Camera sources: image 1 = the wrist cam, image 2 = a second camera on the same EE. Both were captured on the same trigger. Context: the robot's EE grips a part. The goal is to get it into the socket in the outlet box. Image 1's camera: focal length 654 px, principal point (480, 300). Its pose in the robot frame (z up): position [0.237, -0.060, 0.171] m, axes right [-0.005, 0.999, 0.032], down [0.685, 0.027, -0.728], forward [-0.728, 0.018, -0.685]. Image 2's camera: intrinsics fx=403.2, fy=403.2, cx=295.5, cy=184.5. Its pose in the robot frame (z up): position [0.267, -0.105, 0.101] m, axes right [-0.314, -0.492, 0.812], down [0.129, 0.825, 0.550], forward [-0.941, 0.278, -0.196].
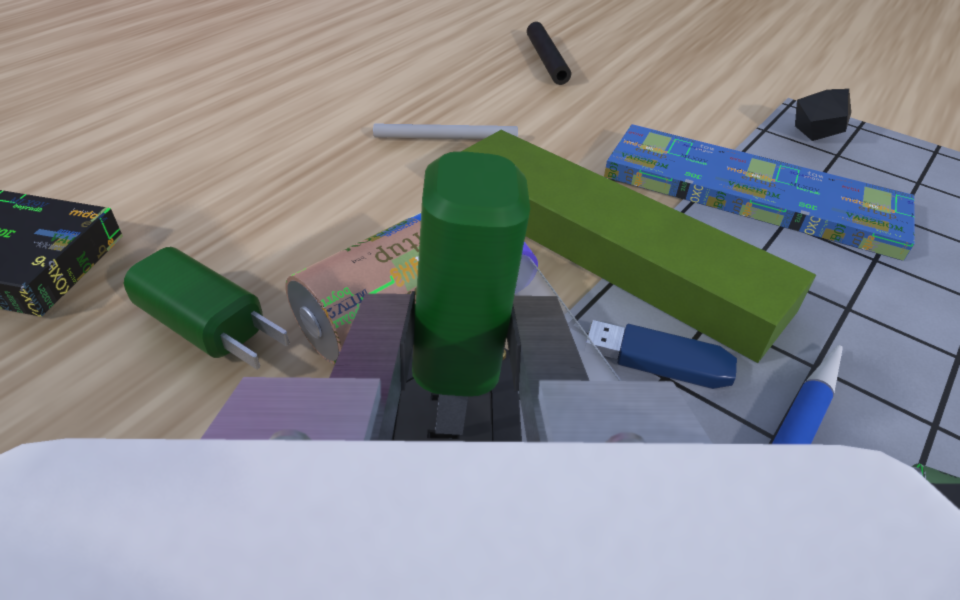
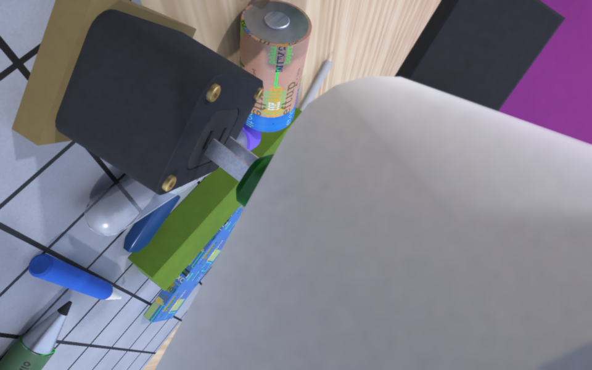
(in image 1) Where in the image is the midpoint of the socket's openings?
(444, 414)

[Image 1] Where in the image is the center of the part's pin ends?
(449, 411)

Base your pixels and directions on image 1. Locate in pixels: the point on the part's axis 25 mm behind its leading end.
(458, 335)

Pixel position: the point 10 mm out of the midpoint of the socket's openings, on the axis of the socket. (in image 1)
(444, 384)

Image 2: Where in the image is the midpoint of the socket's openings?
(214, 138)

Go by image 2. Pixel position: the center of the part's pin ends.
(217, 144)

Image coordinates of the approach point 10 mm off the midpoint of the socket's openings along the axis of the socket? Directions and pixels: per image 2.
(238, 153)

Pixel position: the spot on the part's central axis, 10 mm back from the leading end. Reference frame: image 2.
(239, 161)

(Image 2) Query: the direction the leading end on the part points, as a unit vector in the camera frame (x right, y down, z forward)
[-0.79, -0.60, 0.12]

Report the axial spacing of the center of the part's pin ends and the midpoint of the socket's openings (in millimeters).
1.9

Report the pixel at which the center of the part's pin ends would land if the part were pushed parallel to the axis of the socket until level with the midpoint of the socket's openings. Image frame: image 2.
(212, 141)

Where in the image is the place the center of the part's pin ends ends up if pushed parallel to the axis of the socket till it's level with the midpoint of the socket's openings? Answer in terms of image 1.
(449, 417)

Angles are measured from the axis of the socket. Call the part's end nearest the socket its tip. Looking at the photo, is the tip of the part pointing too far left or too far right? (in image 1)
It's pointing too far left.

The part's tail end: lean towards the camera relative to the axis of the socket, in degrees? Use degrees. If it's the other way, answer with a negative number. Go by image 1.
5

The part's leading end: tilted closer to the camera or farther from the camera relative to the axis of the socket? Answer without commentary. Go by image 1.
farther

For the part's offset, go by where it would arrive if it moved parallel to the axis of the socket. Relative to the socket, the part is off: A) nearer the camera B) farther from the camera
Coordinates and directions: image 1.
A

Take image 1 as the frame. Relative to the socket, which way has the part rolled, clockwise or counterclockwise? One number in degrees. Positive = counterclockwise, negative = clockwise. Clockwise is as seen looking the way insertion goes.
1
